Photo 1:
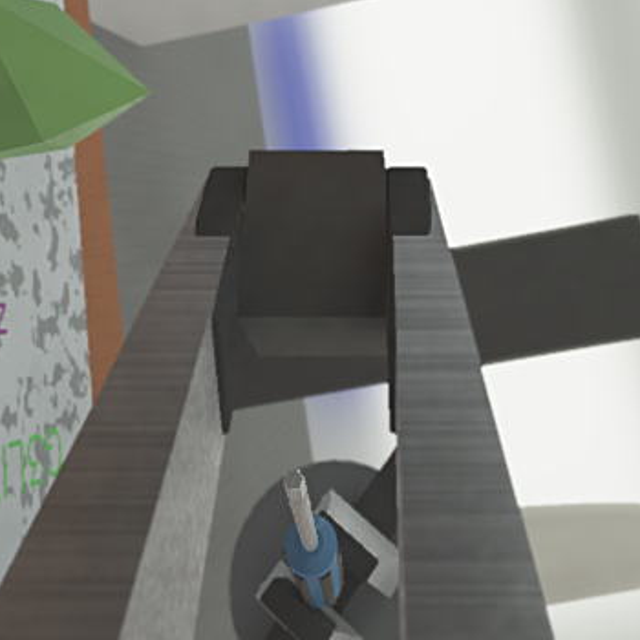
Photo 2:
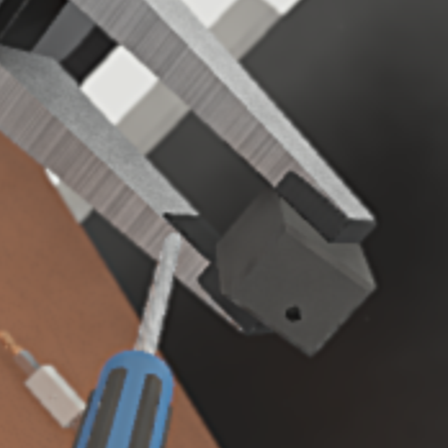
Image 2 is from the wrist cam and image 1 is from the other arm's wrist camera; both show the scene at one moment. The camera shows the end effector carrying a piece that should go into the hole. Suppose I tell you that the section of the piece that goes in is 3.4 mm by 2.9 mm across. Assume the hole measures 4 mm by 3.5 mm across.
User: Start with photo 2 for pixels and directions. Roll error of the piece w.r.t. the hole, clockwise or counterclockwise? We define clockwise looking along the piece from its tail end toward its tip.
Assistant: counterclockwise

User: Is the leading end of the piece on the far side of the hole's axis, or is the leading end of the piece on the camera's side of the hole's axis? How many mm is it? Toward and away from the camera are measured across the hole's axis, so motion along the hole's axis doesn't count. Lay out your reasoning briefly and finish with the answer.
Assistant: Photo 2: tip at (173, 239), hole at (293, 314)
Photo 1: tip at (293, 479), hole at (300, 267)
Let g be the gap along the axis, d the offset away from photo 2's camera, and s the offset to the right in photo 2
s ≈ -22.2 mm
In photo 2 it looks -19.8 mm out along the axis: 0.44 g + 0.89 d + 0.08 s = -19.8
In photo 1 it looks 30.7 mm out along the axis: 0.28 g - 0.86 d - 0.43 s = 30.7
Solving: g = 5.3 mm, d = -22.9 mm
Answer: camera's side, 22.9 mm

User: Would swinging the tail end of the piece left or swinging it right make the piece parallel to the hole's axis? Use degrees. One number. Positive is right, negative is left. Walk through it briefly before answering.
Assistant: Tip at (173, 239)
50 mm back along its center line: (147, 339)
If it were straight, that would be at (177, 353)
The difference has a component of 27.5 px left
At about 6.06 px/mm, that's 27.5 / 6.06 = 4.5 mm
Its tail end leans asin(4.5 / 50) = 5° that way, so its tip points right
Answer: 5

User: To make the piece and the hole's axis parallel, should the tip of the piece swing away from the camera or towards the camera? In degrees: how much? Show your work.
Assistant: Tip at (173, 239)
50 mm back along its center line: (147, 339)
If it were straight, that would be at (177, 353)
The difference has a component of 16.8 px towards the camera
At about 5.41 px/mm, that's 16.8 / 5.41 = 3.1 mm
Its tail end leans asin(3.1 / 50) = 4° that way, so its tip points away from the camera
Answer: towards, 4 degrees
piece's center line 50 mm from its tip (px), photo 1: (307, 531)
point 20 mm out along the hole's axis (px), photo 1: (308, 296)
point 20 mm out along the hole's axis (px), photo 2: (304, 357)
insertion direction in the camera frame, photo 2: [0.02, -0.39, 0.92]
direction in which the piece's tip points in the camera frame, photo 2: [0.12, -0.35, 0.93]
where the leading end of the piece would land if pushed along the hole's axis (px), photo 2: (173, 229)
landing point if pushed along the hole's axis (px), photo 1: (290, 476)
